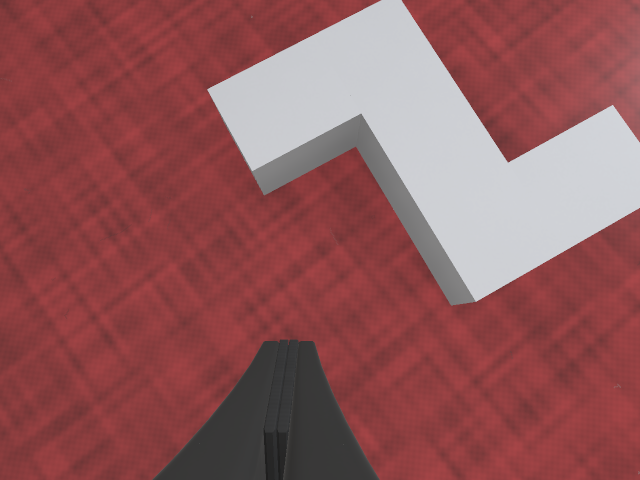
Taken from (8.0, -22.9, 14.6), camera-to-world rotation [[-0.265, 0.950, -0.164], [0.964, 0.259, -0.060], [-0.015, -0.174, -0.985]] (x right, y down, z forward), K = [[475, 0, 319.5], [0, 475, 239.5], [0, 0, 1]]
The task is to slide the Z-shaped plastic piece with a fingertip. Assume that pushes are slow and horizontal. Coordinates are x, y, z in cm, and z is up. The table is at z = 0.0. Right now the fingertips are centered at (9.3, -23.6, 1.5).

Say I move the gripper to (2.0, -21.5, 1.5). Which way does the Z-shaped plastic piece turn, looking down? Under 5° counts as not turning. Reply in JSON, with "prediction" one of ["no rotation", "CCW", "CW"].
{"prediction": "no rotation"}

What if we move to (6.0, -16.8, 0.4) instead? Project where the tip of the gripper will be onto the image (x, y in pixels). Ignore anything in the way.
(544, 314)
